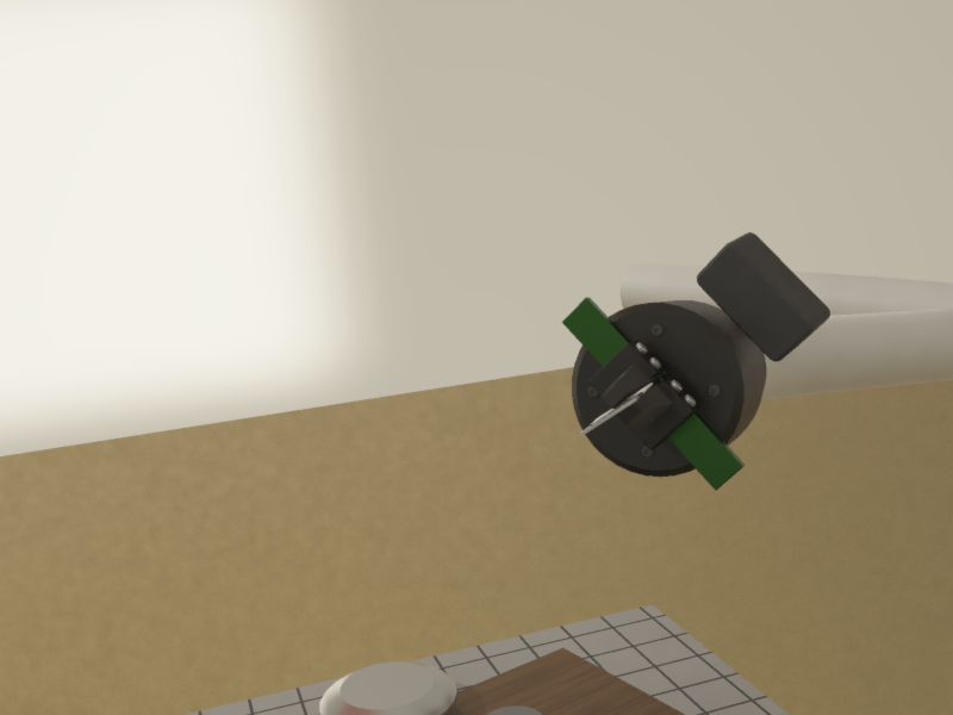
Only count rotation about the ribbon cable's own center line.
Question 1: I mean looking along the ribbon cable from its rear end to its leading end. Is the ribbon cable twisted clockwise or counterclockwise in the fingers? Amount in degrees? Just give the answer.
10° counterclockwise

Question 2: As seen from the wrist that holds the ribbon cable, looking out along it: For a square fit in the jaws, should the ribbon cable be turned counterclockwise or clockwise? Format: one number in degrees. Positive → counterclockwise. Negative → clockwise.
-10

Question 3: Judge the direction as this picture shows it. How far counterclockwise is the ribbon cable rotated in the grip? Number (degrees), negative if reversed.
-10

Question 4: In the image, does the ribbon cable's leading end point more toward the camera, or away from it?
Toward
